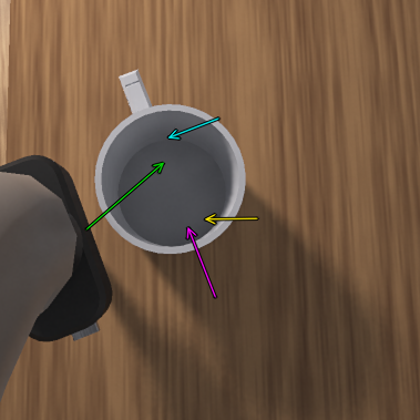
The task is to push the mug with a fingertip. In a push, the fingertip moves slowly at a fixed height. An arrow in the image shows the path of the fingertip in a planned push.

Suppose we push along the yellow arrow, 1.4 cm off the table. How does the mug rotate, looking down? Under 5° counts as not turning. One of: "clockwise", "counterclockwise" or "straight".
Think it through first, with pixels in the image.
The push goes from (257, 218) to (206, 219).
In the image, it goes mostly left.
The center of mass is at (168, 178).
The push's line passes below the center of mass.
Pushing left, below the center of mass, turns it clockwise.
Answer: clockwise
